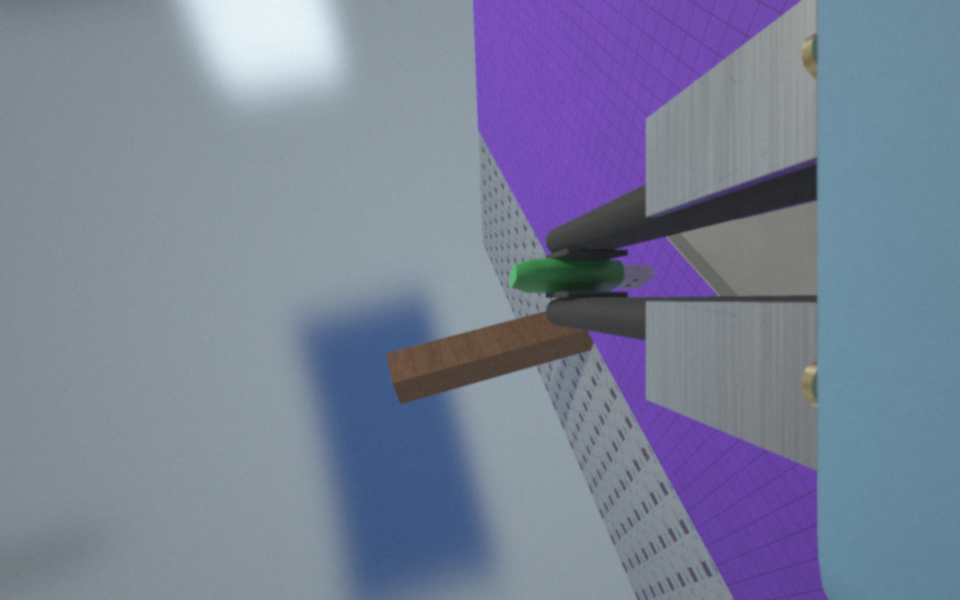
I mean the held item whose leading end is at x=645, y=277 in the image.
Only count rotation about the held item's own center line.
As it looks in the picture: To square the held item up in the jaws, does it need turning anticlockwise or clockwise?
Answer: clockwise
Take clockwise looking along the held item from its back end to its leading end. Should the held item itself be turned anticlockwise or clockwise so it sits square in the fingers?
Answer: clockwise
